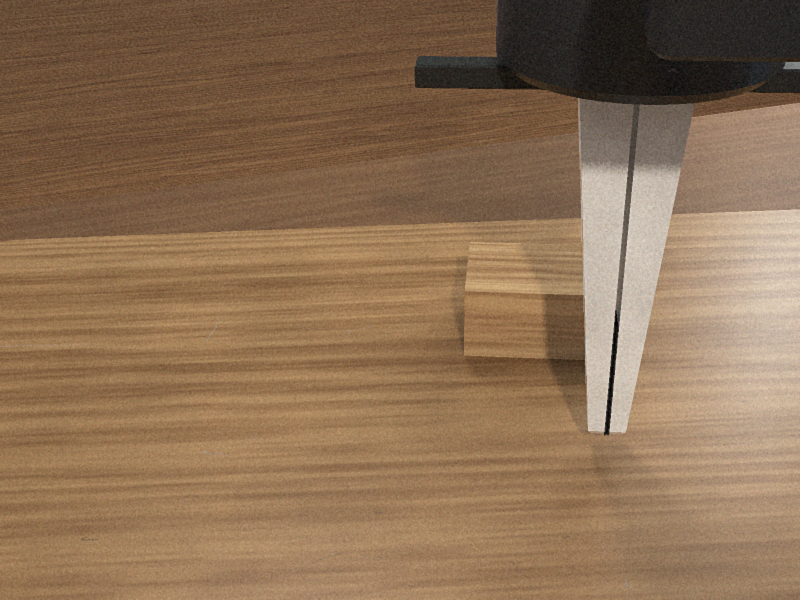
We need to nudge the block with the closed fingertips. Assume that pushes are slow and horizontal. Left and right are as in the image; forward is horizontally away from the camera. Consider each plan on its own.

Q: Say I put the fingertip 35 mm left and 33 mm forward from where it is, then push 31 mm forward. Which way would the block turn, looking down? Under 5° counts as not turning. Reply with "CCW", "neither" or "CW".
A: CW

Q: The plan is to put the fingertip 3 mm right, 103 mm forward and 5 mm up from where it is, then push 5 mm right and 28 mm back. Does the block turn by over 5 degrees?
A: Yes

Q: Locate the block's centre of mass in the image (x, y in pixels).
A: (537, 299)

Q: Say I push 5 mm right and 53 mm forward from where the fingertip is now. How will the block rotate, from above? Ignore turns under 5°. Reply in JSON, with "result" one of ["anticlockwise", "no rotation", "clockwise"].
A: {"result": "anticlockwise"}

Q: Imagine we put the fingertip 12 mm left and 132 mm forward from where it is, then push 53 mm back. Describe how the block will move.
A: It slides along with almost no turn.

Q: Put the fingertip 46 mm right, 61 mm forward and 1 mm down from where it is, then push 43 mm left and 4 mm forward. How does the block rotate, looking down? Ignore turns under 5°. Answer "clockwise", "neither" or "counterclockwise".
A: neither

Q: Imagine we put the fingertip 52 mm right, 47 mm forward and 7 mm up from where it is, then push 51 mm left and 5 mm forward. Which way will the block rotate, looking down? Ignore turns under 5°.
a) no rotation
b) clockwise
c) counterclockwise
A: b

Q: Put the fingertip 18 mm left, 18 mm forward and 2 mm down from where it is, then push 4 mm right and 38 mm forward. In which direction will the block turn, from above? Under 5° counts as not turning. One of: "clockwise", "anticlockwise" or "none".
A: none

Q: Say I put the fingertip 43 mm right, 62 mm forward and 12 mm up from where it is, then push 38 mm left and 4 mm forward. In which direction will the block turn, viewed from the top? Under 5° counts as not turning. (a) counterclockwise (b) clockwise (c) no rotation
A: c

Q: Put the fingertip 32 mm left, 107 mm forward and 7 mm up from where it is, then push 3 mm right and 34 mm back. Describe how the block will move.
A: It slides, and turns counterclockwise by about 25° (seen from above).

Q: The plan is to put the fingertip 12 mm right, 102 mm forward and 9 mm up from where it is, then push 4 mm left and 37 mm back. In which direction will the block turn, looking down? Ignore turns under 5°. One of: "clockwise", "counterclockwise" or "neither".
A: clockwise

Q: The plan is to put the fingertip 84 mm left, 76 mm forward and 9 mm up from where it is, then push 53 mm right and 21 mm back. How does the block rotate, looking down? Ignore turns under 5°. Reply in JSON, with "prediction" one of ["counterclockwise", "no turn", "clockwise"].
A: {"prediction": "counterclockwise"}

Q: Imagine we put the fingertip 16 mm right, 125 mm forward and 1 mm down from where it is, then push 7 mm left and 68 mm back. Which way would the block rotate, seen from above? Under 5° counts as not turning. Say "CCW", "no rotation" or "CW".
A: CW

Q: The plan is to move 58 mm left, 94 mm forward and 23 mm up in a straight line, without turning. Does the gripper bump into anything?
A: Yes

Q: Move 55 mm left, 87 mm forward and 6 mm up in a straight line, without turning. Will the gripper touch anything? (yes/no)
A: yes
